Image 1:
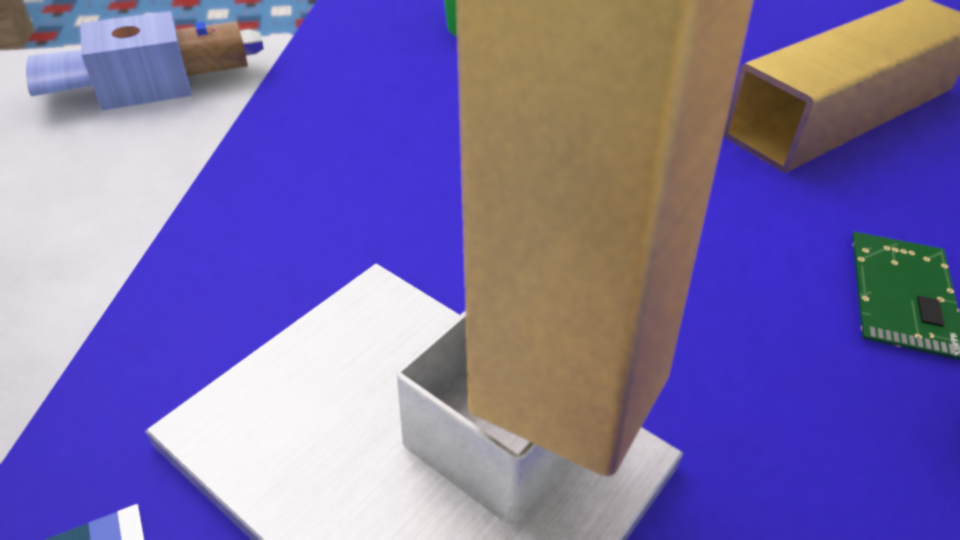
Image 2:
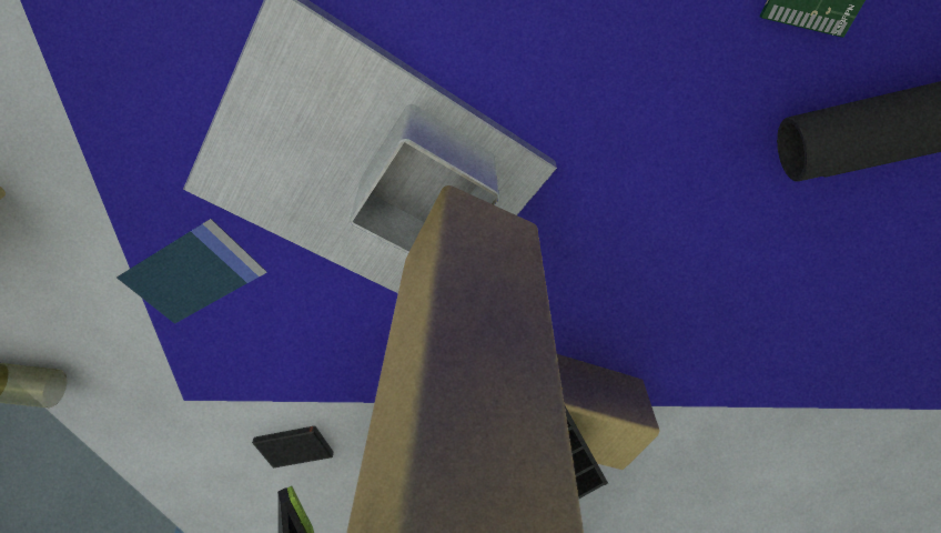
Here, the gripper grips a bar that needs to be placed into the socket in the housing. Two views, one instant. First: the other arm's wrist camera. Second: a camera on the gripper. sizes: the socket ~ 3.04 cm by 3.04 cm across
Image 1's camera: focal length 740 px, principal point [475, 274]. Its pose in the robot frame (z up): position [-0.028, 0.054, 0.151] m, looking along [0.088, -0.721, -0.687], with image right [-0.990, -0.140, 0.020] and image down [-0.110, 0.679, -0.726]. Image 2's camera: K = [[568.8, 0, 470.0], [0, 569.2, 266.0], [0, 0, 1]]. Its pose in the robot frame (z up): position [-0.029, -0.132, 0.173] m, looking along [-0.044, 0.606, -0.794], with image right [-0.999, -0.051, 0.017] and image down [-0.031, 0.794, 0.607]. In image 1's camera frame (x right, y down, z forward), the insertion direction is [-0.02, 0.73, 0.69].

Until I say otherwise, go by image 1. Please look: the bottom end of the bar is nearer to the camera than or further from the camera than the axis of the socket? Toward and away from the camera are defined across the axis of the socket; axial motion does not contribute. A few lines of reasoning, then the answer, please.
Image 1: leading end at [571, 389], socket at [503, 365]
Image 2: leading end at [469, 245], socket at [423, 209]
Let g be the gap along the axis, d the offset away from image 1's camera, and s the offset to the right in image 1
s ≈ 13.9 mm
In image 1 it looks -3.6 mm out along the axis: 0.64 g + 0.77 d - 0.05 s = -3.6
In image 2 it looks 9.1 mm out along the axis: 0.53 g - 0.85 d - 0.06 s = 9.1
Solving: g = 5.4 mm, d = -8.3 mm
Final answer: Nearer
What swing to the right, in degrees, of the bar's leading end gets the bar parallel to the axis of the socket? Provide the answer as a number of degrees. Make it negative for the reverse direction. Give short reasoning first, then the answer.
Leading end at [571, 389]
50 mm back along its center line: [594, 165]
If it were straight, that would be at [607, 178]
The difference has a component of 14.5 px to the left
At about 6.82 px/mm, that's 14.5 / 6.82 = 2.1 mm
Its tail end leans asin(2.1 / 50) = 2° that way, so its leading end points to the right
Final answer: -2
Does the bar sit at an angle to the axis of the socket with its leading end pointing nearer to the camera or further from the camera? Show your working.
Leading end at [571, 389]
50 mm back along its center line: [594, 165]
If it were straight, that would be at [607, 178]
The difference has a component of 11.9 px further from the camera
At about 3.9 px/mm, that's 11.9 / 3.9 = 3.1 mm
Its tail end leans asin(3.1 / 50) = 4° that way, so its leading end points nearer to the camera
Final answer: Nearer
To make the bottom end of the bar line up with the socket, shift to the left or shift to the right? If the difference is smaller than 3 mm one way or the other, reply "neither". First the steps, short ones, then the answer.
Leading end at [571, 389], socket at [503, 365]
Gap along the axis ≈ 5.5 mm
Pushed straight in, it lands at [568, 406]
Its miss has a component of 68.9 px to the right
Scale that way ≈ 4.95 px/mm
Offset = 68.9 / 4.95 = 13.9 mm
Final answer: Left
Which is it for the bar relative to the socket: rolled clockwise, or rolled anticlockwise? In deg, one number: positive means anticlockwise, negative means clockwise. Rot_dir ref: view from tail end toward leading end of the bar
8
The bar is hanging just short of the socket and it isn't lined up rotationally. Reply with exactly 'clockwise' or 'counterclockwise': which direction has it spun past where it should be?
counterclockwise
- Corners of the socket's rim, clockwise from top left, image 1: [399, 372], [491, 292], [604, 359], [518, 454]
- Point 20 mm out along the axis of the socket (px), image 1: [508, 297]
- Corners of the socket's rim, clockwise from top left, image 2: [404, 142], [496, 197], [439, 267], [352, 222]
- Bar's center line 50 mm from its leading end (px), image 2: [464, 365]
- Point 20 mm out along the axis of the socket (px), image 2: [419, 250]
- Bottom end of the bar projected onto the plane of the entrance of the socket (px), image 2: [469, 235]
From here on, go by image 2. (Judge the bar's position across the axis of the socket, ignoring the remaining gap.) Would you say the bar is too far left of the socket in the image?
No
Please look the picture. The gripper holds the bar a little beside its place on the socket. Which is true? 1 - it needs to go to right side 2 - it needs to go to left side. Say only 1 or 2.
2
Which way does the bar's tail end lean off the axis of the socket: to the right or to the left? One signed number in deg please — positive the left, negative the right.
2
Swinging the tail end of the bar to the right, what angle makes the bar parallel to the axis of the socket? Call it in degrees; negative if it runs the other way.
2
